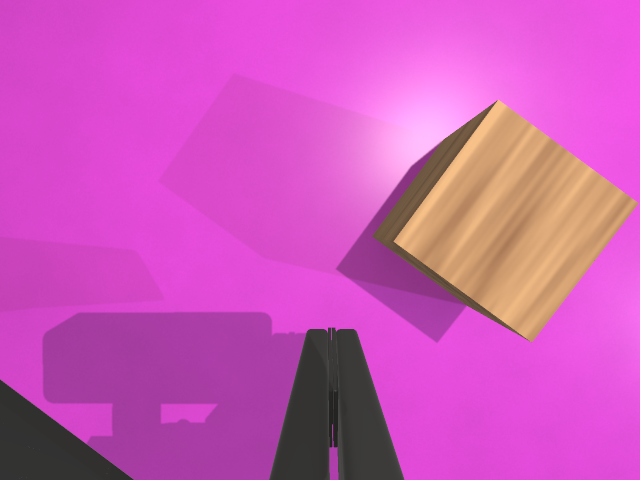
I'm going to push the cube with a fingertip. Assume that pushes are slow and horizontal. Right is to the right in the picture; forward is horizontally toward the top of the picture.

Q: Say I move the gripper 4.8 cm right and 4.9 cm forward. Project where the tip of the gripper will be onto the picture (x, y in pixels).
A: (499, 185)

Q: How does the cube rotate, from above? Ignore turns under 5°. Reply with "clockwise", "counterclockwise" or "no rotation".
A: clockwise

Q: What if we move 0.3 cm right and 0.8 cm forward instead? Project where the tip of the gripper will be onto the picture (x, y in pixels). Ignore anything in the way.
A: (342, 325)

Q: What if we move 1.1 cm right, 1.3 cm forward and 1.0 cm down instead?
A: (366, 302)

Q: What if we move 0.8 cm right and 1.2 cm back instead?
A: (358, 391)
